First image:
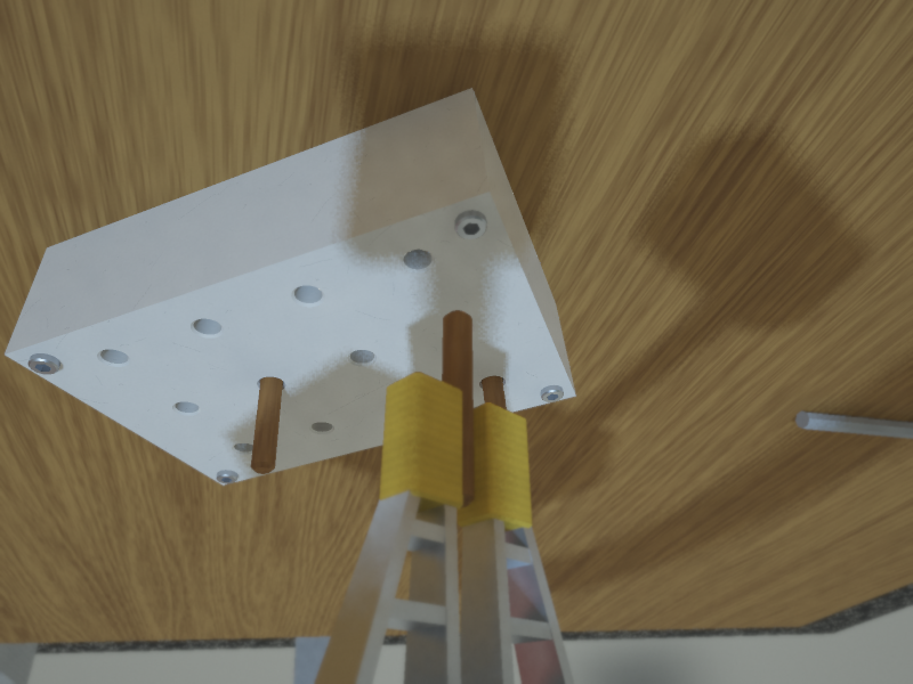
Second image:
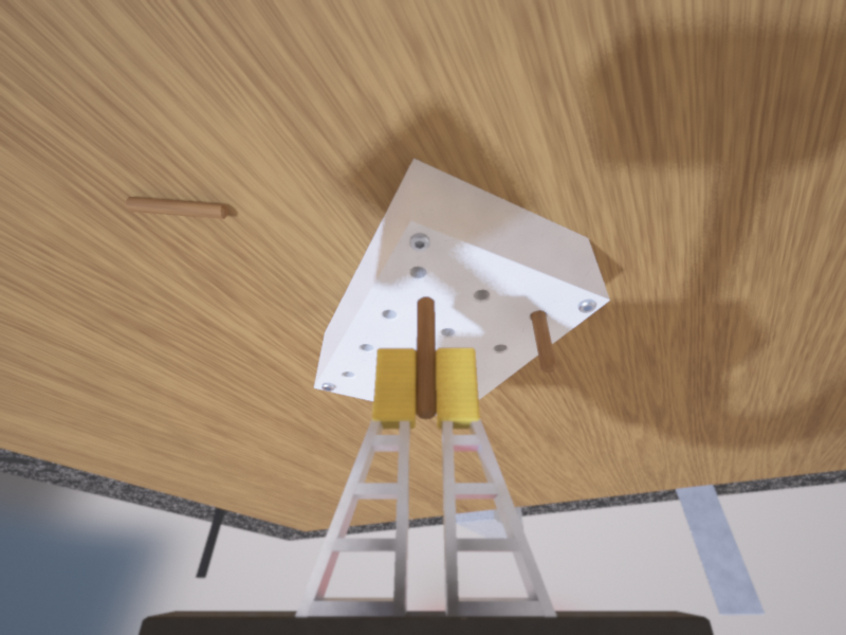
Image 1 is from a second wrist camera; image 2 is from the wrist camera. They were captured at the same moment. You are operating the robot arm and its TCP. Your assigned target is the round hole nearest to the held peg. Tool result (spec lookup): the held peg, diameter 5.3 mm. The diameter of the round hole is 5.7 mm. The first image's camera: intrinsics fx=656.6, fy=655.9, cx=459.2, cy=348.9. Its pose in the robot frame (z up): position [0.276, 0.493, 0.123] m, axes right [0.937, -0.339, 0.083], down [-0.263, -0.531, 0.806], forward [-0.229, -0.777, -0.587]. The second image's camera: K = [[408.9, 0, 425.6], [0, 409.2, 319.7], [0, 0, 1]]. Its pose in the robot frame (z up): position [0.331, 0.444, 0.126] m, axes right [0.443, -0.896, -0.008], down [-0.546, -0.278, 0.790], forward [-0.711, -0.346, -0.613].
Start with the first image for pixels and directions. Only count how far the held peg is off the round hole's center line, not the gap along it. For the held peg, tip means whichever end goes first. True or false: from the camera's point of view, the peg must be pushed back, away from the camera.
True

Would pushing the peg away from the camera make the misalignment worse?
No

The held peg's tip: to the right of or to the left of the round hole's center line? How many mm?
6.6 mm right

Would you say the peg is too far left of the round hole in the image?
No

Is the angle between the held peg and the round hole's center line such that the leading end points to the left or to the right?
right

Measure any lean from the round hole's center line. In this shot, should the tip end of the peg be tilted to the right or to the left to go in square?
It should be tilted to the left.

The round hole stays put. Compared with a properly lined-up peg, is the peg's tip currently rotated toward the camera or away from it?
The tip is rotated 6° toward the camera.

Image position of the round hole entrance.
[417, 261]

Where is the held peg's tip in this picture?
[457, 315]

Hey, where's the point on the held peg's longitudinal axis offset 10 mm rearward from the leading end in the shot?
[457, 364]

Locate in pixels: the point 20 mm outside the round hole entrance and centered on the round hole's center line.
[423, 342]

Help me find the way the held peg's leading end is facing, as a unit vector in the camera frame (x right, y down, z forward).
[0.00, -0.86, 0.51]

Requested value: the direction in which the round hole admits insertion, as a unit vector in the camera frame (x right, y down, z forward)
[-0.08, -0.81, 0.59]

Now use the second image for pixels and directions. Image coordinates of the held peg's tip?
[426, 299]

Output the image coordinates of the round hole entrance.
[418, 273]

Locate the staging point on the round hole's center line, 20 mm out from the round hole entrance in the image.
[416, 322]

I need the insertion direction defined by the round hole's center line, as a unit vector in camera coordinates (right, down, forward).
[0.01, -0.79, 0.61]

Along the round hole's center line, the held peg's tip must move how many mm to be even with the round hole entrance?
16.5 mm

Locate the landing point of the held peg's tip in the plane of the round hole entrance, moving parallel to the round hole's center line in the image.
[426, 259]

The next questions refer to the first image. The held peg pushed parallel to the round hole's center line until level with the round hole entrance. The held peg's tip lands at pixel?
[450, 249]
